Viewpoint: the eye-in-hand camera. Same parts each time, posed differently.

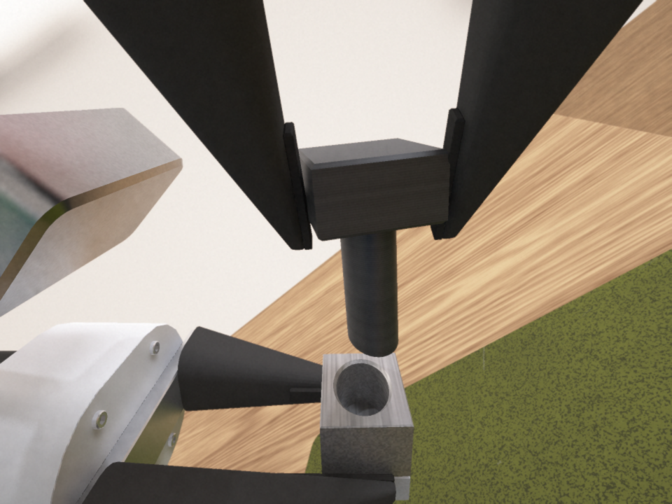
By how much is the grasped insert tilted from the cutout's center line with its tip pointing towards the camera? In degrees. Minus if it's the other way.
-2.0

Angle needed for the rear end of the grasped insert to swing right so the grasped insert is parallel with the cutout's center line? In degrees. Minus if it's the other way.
3.2

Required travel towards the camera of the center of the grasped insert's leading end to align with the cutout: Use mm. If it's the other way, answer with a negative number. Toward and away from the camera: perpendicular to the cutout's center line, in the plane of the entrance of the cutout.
1.3

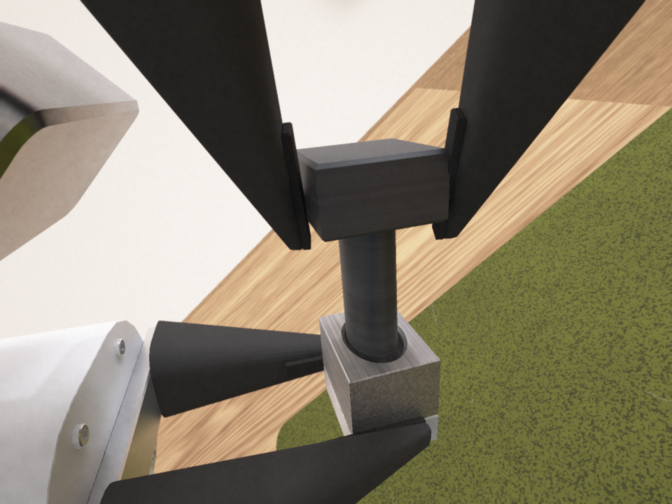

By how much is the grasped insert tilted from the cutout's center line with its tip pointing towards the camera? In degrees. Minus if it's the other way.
-0.3

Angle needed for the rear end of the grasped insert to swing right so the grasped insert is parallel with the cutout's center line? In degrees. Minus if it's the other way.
0.6

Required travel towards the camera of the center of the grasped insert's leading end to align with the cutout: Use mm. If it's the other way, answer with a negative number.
0.3

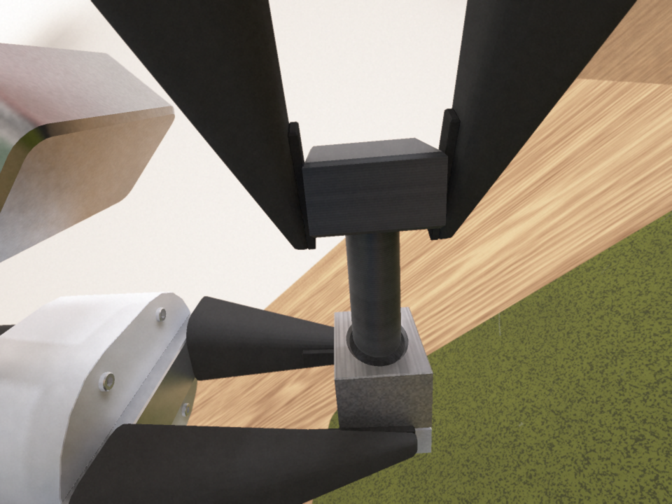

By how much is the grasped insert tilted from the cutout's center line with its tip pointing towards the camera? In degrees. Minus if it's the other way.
0.0

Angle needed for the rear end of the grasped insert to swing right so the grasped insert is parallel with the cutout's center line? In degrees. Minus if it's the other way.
0.0

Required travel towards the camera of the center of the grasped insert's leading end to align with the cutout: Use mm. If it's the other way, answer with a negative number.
0.0

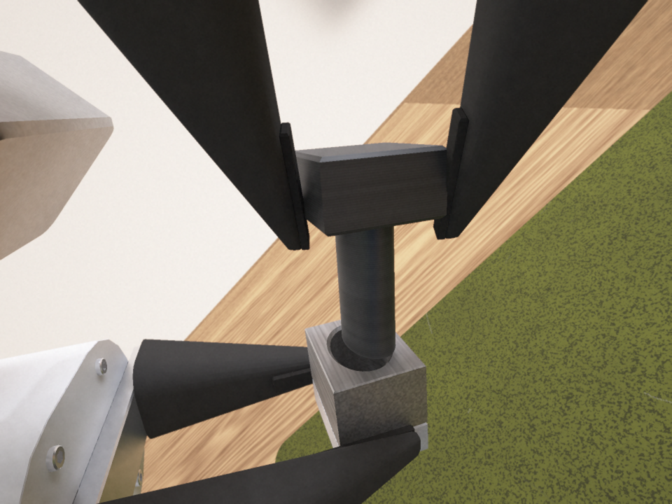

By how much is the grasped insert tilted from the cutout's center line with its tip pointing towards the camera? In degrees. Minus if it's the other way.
0.9

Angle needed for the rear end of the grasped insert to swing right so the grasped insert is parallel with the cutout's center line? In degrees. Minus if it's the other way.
-2.1

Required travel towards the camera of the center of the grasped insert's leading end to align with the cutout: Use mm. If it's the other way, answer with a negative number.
0.5

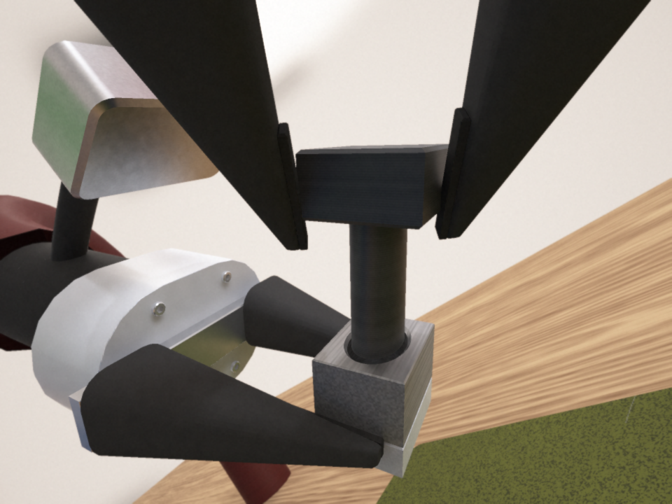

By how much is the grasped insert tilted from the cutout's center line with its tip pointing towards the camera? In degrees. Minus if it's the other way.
0.0

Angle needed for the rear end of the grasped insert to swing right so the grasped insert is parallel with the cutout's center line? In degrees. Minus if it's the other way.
-0.1

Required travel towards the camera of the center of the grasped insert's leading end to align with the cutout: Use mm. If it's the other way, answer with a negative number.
0.0

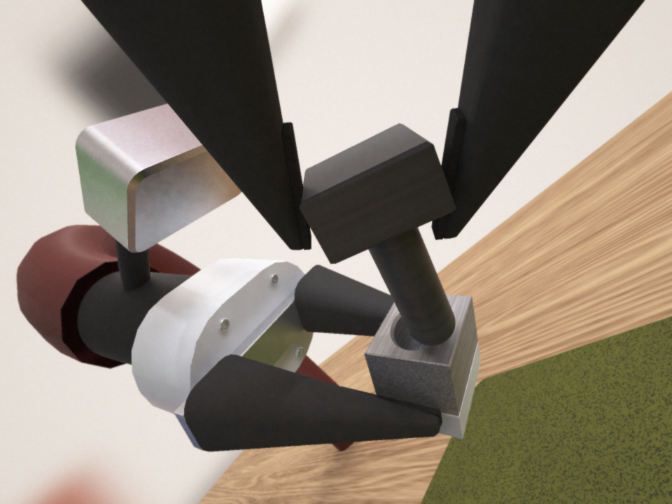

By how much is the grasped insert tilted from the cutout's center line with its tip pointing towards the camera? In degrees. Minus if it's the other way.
-3.3

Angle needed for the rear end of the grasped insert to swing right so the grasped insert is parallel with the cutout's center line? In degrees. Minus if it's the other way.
10.5

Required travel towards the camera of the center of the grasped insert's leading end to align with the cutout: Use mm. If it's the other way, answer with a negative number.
-4.9

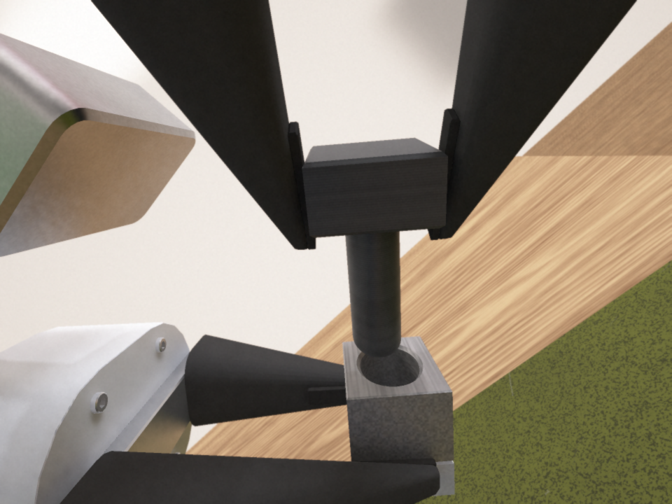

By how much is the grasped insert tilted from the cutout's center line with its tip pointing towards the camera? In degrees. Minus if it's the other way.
-12.0

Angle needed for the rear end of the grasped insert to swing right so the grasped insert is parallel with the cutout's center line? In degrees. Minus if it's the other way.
-0.9

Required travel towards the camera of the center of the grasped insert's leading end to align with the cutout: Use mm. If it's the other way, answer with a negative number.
6.5

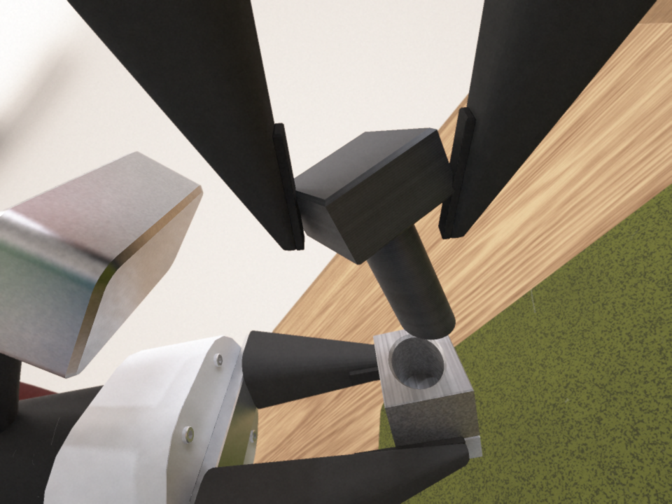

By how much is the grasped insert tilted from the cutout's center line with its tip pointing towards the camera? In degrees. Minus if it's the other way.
-4.6

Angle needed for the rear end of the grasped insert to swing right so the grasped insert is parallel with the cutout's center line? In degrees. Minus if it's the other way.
12.0

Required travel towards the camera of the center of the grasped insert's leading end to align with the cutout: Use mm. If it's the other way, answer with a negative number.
-0.6
